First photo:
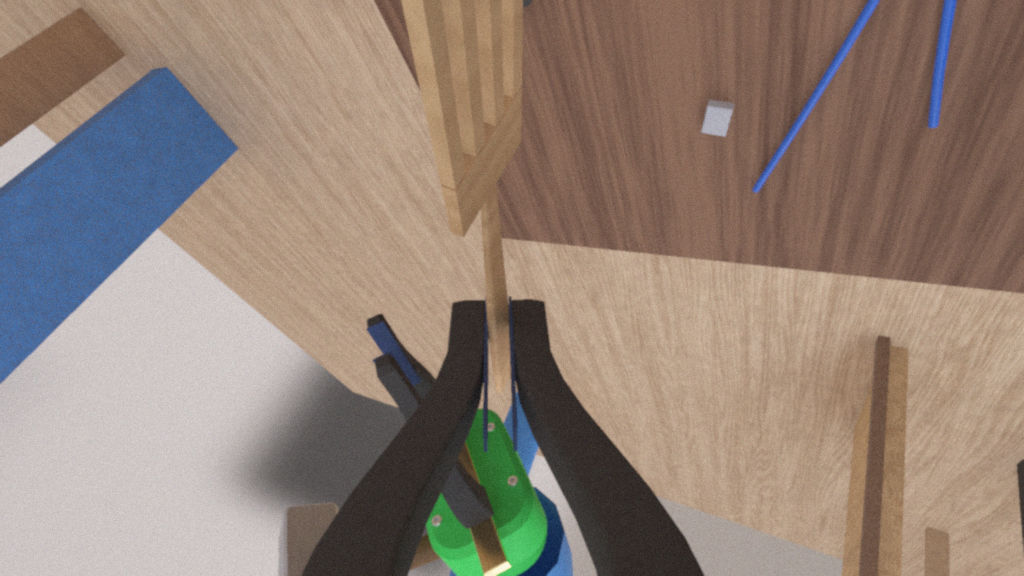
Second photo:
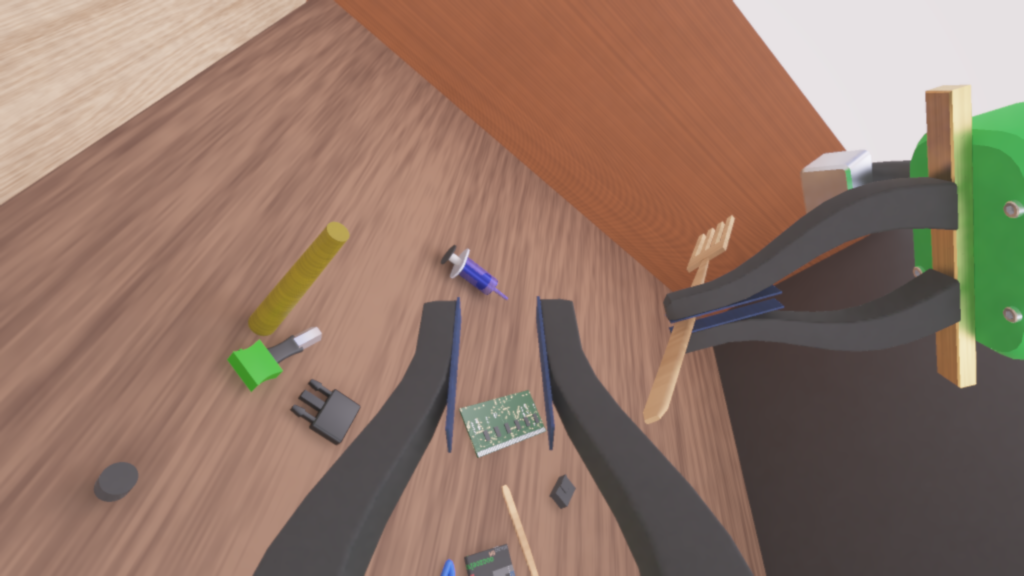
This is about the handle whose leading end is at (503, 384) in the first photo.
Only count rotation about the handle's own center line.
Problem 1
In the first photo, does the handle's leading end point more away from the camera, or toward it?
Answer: away

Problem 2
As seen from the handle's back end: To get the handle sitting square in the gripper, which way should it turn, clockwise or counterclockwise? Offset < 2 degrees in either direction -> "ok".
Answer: counterclockwise

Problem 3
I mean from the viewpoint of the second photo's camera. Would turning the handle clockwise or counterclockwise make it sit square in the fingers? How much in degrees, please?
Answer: clockwise, 26 degrees

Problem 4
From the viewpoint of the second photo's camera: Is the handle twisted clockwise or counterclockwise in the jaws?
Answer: counterclockwise
